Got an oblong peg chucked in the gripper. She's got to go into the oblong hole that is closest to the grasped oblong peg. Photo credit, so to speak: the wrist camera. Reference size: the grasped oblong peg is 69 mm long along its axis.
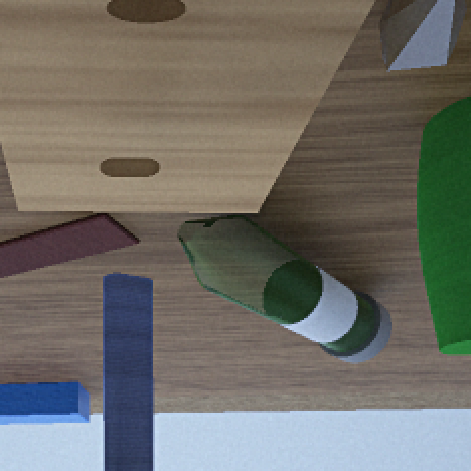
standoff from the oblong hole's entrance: 17 mm
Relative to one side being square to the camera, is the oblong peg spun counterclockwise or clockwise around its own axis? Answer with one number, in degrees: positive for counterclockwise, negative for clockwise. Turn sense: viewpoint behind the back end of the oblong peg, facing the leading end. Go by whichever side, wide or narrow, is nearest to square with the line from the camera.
-25.1
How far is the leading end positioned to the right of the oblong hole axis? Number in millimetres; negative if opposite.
0
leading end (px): [128, 280]
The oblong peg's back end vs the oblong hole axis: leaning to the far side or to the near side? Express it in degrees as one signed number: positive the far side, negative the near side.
0.0
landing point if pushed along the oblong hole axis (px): [127, 176]
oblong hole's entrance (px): [129, 167]
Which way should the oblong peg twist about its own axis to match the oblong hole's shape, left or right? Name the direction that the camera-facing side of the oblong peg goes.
left
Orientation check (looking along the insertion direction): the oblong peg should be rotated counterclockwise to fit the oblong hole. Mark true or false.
True
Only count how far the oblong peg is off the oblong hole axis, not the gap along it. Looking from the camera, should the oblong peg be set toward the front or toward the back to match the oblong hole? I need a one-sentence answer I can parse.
It should be set toward the front.
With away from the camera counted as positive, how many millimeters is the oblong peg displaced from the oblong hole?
3 mm
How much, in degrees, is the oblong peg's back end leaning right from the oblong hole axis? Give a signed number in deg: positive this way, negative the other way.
0.0
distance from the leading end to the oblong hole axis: 3 mm
